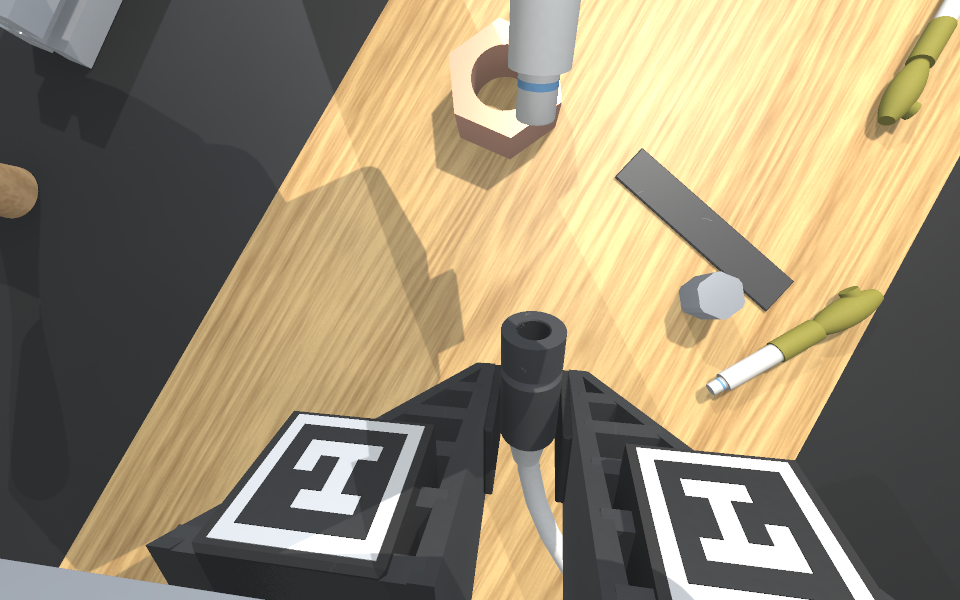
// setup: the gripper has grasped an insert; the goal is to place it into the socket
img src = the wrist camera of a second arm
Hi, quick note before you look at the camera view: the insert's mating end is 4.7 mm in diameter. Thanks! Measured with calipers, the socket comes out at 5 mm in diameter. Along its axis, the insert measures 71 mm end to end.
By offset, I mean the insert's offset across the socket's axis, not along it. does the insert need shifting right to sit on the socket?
yes
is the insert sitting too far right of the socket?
no
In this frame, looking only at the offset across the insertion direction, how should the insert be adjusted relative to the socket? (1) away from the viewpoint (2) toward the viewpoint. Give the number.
2
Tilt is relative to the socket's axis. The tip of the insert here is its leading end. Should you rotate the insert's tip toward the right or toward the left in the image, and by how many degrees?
Toward the right, 2°
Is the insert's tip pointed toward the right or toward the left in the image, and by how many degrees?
Toward the left, 2°
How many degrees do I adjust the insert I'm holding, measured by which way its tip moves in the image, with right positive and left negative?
2°
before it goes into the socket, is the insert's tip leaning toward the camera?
no
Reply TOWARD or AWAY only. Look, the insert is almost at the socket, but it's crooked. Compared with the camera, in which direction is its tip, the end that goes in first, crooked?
AWAY
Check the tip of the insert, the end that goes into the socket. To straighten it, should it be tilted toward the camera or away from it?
Toward the camera
